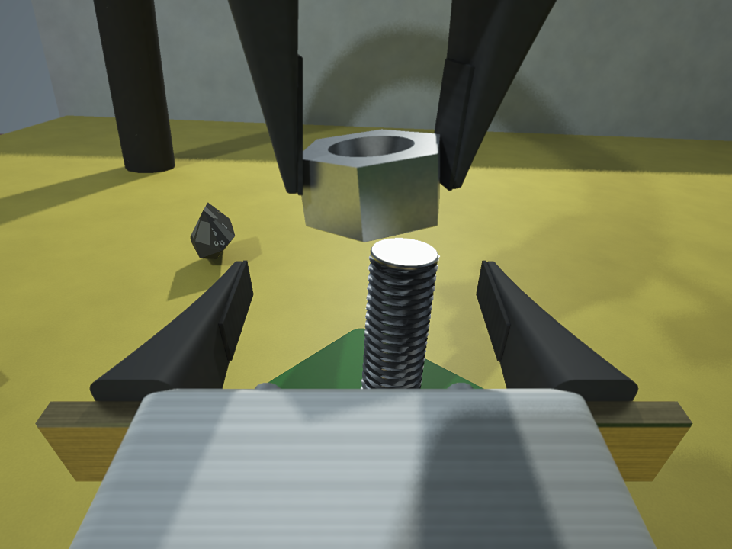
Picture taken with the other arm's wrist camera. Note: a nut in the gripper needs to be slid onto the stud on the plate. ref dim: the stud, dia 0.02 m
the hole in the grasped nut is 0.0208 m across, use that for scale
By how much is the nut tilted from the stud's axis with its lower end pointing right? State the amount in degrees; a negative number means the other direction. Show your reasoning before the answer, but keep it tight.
Lower end at [375, 212]
10 mm back along its center line: [373, 174]
If it were straight, that would be at [378, 173]
The difference has a component of 5.1 px left
At about 4.05 px/mm, that's 5.1 / 4.05 = 1.3 mm
Its top leans asin(1.3 / 10) = 7° that way, so its lower end points right
=> 7
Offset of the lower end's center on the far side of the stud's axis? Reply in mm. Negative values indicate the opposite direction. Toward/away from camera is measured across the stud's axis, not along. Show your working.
Lower end at [375, 212], stud at [404, 250]
Gap along the axis ≈ 12.4 mm
Pushed straight on, it lands at [372, 256]
Its miss has a component of 7.8 px towards the camera
Scale that way ≈ 1.49 px/mm
Offset = 7.8 / 1.49 = 5.2 mm
=> -5.2
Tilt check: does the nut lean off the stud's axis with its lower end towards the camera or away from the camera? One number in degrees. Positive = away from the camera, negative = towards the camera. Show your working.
If it were straight, the nut would be seen about 71° from end-on
It's seen about 69° from end-on
Its top leans 71 - 69 = 2° towards the camera, so its lower end points away from the camera
=> 2
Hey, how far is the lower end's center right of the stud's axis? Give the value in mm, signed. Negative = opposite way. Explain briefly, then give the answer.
Lower end at [375, 212], stud at [404, 250]
Gap along the axis ≈ 12.4 mm
Pushed straight on, it lands at [372, 256]
Its miss has a component of 31.1 px left
Scale that way ≈ 3.65 px/mm
Offset = 31.1 / 3.65 = 8.5 mm
=> -8.5
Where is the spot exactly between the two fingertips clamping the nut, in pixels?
[371, 183]
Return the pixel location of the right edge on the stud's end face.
[437, 253]
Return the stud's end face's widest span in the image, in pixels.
65 px
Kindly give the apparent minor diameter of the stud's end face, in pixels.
26 px
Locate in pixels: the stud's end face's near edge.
[404, 264]
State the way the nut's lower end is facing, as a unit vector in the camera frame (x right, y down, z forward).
[0.08, 0.87, 0.48]
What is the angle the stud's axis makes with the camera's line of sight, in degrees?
66°
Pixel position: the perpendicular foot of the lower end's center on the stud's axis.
[408, 208]
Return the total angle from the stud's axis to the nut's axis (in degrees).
8°
